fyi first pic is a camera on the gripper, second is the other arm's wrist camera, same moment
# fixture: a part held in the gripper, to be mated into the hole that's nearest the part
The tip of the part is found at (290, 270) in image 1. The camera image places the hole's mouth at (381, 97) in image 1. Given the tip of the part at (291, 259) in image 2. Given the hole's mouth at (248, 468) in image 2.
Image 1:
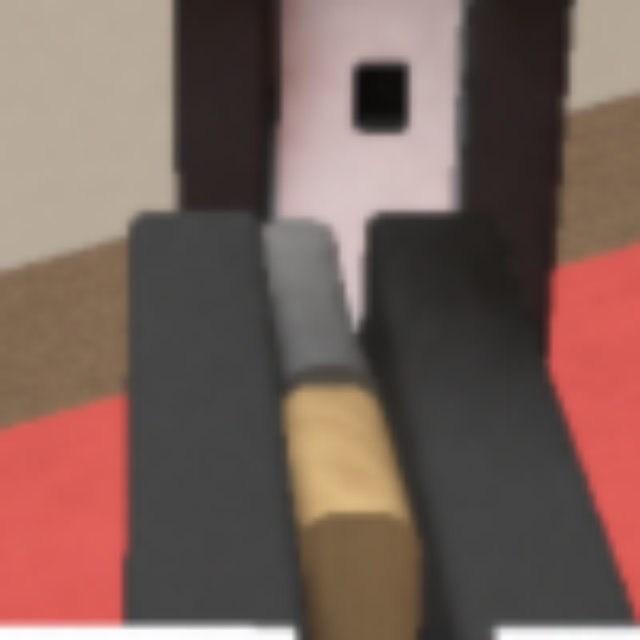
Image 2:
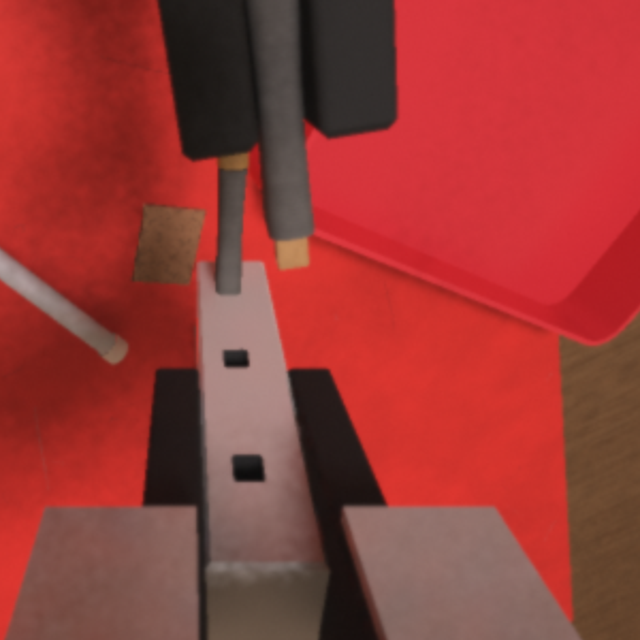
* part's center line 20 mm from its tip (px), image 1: (313, 383)
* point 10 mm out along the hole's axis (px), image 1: (373, 129)
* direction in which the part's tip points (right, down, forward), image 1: [0.04, -0.30, 0.95]
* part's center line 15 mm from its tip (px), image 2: (280, 136)
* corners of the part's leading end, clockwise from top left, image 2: (273, 252), (303, 248), (310, 266), (278, 271)
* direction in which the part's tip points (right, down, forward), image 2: [0.16, 0.82, 0.55]
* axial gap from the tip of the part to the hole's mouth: 30.0 mm
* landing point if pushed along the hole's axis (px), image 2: (274, 446)
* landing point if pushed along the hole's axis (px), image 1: (327, 151)

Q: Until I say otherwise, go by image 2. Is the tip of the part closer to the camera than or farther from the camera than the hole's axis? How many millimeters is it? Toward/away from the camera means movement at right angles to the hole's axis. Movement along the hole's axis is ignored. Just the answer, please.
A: 5.1 mm farther

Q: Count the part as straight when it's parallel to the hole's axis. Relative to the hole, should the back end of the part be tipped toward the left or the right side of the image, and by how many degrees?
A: Toward the right side, 9 degrees

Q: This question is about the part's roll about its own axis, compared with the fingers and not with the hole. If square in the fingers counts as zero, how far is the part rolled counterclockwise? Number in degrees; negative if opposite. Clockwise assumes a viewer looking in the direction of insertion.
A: 0

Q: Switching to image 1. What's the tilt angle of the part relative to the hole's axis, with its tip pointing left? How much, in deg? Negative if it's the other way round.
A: 9

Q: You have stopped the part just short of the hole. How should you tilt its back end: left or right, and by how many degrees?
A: Left, 9°

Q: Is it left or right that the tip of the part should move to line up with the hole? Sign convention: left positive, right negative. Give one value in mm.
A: -3.0
